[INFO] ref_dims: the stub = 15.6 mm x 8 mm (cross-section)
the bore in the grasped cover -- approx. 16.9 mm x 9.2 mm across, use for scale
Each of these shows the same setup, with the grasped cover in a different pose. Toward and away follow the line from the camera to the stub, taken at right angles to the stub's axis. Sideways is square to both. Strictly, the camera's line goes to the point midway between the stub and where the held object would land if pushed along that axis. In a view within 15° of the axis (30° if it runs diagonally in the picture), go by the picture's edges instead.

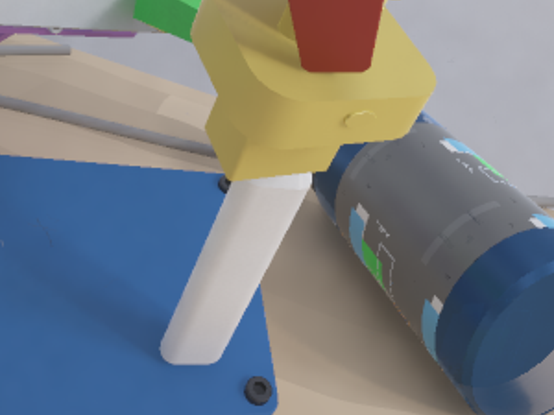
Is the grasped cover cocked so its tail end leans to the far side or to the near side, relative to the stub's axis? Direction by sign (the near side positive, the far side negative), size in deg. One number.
-1
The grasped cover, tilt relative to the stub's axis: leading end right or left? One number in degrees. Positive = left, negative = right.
1

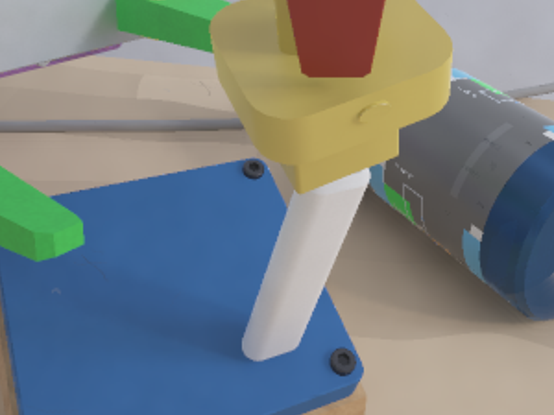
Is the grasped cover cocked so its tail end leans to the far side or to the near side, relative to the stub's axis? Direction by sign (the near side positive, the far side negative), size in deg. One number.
5
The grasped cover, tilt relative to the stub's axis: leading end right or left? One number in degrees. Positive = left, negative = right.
-16

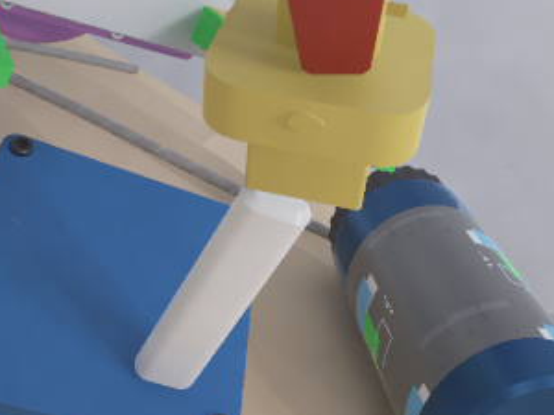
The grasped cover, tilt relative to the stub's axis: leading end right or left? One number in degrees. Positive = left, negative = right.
-20

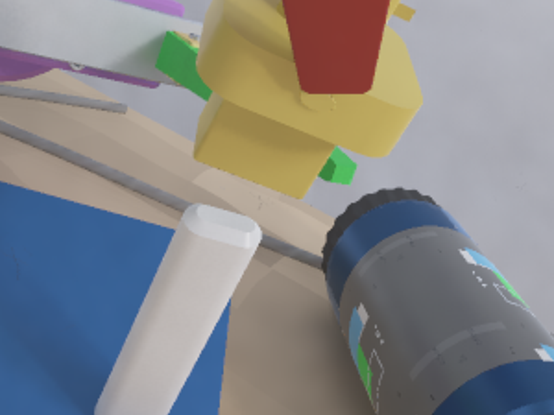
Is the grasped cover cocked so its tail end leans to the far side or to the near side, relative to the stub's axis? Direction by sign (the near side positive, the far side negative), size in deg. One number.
-7
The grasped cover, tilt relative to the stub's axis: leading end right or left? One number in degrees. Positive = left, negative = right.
3
